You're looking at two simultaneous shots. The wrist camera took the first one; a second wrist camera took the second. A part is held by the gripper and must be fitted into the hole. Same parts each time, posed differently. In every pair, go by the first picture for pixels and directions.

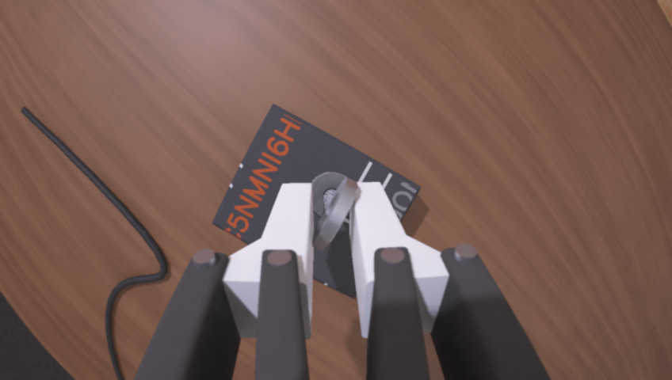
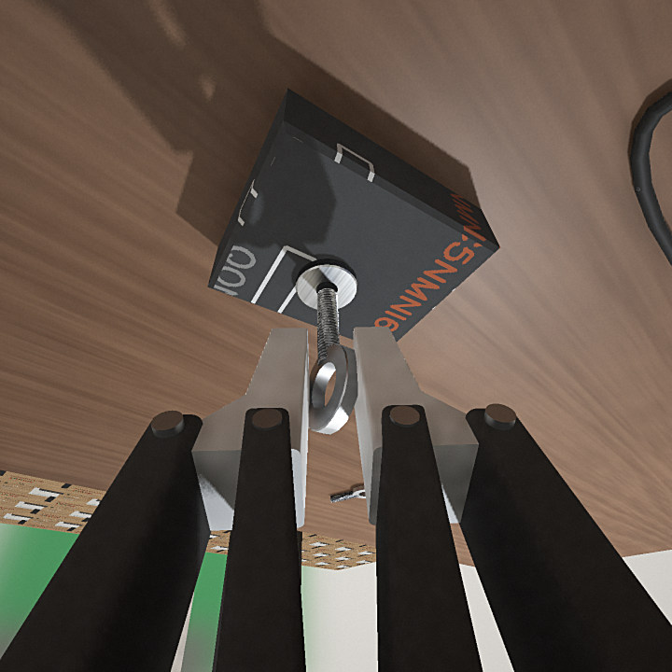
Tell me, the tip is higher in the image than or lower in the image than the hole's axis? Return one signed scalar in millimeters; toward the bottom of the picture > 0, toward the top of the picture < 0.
0.0
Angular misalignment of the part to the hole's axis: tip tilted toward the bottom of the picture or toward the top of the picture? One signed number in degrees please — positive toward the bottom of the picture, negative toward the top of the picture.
0
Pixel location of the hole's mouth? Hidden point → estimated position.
(331, 196)
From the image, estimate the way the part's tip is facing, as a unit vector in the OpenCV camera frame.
[-0.03, -0.12, 0.99]

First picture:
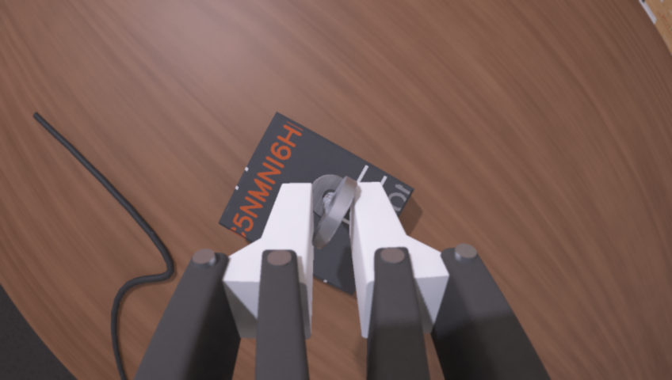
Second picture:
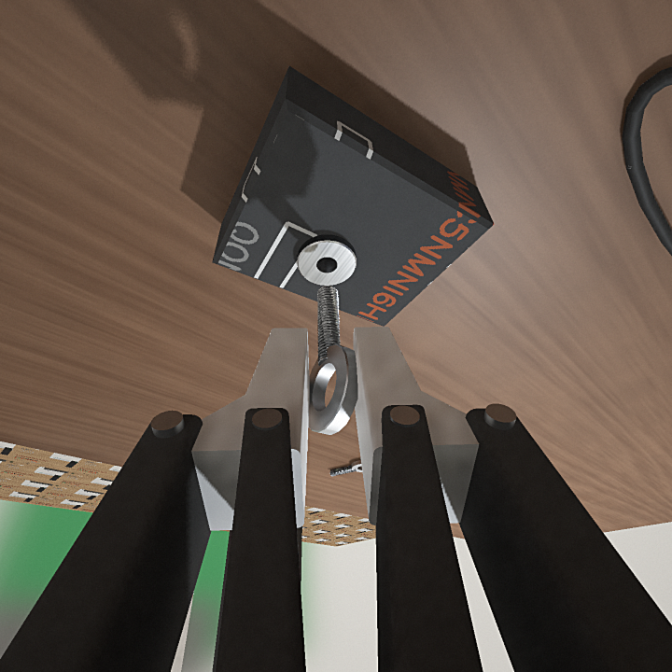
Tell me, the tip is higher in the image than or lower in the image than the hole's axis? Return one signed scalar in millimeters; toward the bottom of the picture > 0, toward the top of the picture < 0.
0.0
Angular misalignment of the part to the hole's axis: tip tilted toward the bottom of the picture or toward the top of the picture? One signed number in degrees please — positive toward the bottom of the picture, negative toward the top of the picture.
0
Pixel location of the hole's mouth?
(330, 197)
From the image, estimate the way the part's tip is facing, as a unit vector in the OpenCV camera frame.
[-0.03, -0.08, 1.00]
